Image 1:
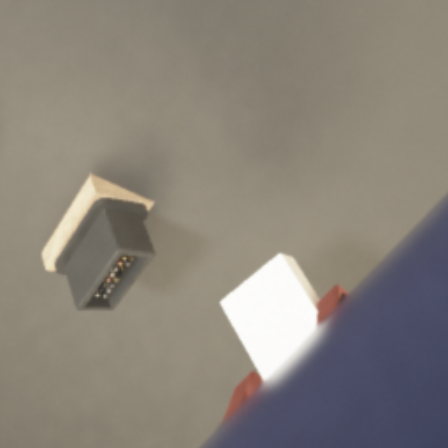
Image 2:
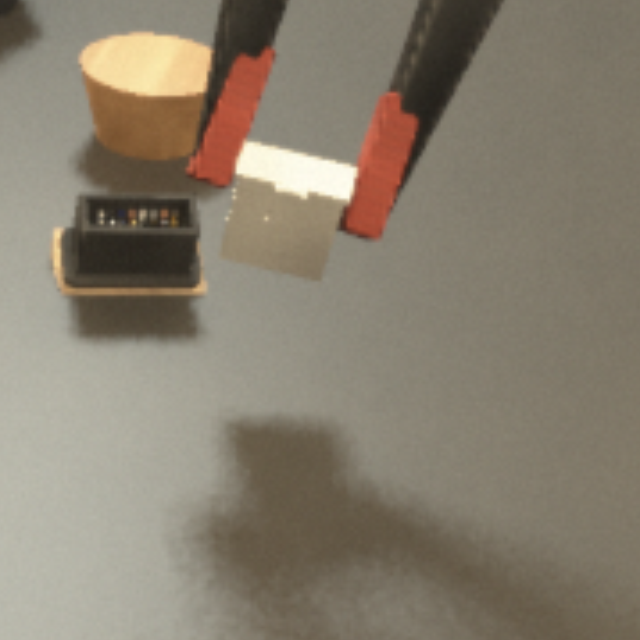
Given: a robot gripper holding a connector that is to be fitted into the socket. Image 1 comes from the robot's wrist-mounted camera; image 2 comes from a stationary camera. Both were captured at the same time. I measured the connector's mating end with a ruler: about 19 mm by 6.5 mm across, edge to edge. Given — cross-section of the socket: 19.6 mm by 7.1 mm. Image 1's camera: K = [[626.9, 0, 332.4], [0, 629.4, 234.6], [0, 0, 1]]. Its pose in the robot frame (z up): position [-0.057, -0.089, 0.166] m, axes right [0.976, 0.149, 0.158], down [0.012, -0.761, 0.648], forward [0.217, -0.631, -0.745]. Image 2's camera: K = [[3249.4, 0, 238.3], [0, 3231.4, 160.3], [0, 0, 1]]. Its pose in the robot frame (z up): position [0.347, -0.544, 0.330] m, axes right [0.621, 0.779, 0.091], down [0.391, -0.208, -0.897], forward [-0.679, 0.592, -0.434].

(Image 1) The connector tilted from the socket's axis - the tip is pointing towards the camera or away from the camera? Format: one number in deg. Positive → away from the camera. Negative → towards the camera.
-7
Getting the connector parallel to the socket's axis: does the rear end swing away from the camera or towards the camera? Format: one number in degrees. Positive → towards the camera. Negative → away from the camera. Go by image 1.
+7
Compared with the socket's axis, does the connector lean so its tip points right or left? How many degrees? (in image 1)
5° left
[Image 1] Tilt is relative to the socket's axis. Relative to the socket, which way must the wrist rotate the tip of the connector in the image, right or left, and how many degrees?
Right, 5 degrees
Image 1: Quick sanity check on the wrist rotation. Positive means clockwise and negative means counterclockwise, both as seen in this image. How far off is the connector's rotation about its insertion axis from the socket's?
16°
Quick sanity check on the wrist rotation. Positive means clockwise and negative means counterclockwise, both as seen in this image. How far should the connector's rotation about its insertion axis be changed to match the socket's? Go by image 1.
-16°
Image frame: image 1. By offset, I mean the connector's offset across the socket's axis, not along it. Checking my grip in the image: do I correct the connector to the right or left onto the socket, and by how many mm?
Left, 30.2 mm
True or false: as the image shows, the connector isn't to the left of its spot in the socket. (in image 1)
True
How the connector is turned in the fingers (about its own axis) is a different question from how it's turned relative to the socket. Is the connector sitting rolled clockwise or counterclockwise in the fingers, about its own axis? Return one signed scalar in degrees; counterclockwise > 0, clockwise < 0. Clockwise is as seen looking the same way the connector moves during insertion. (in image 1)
+2
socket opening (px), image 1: (116, 282)
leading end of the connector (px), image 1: (256, 278)
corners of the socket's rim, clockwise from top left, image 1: (121, 254), (148, 257), (111, 308), (84, 307)
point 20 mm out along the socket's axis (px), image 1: (140, 353)
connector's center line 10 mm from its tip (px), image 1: (277, 313)
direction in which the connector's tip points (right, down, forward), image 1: [-0.52, -0.77, 0.36]
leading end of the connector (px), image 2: (272, 256)
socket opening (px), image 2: (139, 212)
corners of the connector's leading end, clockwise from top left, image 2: (225, 229), (326, 253), (320, 283), (218, 258)
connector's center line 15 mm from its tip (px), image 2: (284, 213)
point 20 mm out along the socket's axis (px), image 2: (152, 142)
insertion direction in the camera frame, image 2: [-0.14, 0.66, 0.74]
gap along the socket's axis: 14.0 mm
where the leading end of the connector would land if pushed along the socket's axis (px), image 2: (260, 303)
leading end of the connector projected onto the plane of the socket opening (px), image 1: (234, 235)
